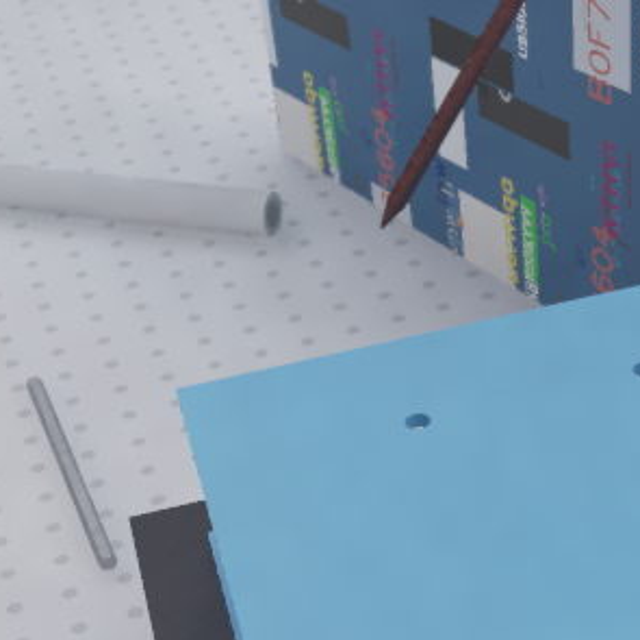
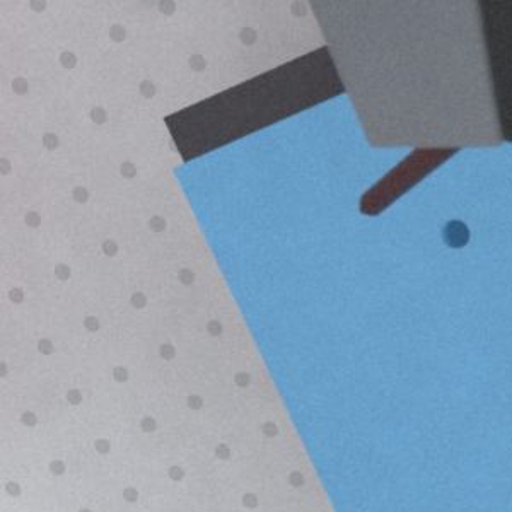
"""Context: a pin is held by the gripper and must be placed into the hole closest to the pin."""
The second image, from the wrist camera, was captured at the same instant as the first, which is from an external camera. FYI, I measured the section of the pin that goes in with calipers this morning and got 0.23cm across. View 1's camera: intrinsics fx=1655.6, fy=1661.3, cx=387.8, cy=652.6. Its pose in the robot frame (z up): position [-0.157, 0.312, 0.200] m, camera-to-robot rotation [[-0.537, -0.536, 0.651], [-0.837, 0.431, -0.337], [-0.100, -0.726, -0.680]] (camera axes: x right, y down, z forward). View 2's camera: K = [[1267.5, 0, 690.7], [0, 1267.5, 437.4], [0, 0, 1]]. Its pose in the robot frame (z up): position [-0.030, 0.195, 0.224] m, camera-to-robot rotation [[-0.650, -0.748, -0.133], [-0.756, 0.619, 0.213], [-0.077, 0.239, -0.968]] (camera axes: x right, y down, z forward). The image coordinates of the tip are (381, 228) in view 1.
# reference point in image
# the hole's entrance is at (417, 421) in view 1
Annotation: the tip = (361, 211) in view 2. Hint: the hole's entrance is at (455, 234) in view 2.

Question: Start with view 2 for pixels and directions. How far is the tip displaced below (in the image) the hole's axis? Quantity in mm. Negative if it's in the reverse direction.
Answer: -4.4

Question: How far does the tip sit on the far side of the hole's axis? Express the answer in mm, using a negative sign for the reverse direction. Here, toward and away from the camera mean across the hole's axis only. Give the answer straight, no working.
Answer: 1.5

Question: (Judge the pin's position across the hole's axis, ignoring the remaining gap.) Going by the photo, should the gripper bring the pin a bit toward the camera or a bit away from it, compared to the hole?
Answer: A bit toward the camera, 1.5 mm.

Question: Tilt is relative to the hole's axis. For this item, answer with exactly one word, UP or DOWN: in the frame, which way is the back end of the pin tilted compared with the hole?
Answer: UP

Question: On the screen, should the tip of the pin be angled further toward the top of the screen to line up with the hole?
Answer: Yes

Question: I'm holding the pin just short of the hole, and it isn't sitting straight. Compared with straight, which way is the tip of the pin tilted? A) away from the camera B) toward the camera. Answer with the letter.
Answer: A

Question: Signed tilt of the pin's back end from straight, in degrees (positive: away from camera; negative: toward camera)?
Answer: -37°
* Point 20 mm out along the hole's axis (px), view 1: (401, 273)
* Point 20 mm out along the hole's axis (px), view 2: (401, 251)
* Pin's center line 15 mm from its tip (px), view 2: (409, 172)
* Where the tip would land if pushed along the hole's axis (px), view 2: (431, 197)
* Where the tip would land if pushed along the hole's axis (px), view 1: (401, 402)
